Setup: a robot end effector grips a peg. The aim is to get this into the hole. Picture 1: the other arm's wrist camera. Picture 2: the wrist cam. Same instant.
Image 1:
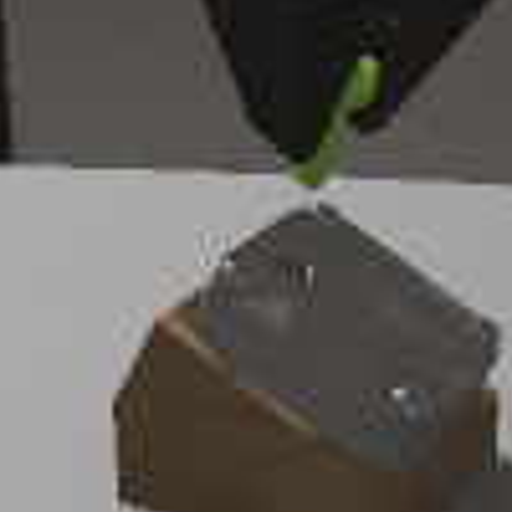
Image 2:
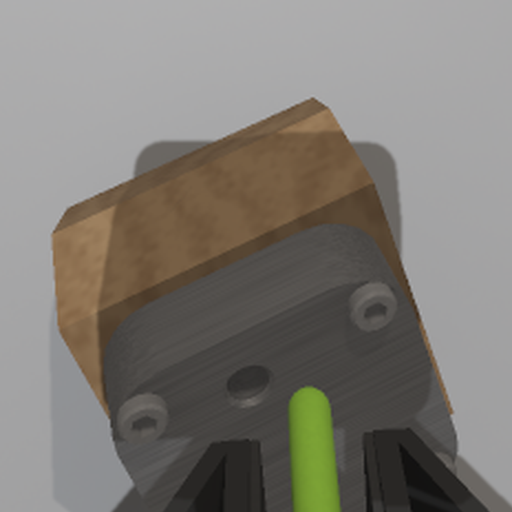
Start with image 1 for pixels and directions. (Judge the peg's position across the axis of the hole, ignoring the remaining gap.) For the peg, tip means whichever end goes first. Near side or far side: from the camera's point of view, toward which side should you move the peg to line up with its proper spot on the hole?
Near side
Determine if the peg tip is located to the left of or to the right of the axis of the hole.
Left
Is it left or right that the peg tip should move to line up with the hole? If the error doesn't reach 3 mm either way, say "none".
Right
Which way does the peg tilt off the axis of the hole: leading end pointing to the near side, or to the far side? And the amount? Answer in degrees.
Far side, 12°
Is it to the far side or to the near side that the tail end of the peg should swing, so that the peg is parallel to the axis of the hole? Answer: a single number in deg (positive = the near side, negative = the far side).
-12
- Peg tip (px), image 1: (308, 186)
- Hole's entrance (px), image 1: (295, 266)
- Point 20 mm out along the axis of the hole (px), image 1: (342, 181)
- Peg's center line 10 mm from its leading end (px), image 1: (321, 146)
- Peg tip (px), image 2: (308, 393)
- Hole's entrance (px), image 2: (249, 386)
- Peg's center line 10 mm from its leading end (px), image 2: (313, 465)
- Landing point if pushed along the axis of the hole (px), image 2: (284, 329)
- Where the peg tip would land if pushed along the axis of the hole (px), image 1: (284, 232)
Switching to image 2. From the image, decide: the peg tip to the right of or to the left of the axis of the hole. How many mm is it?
Right, 7.0 mm
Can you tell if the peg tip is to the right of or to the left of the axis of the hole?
Right
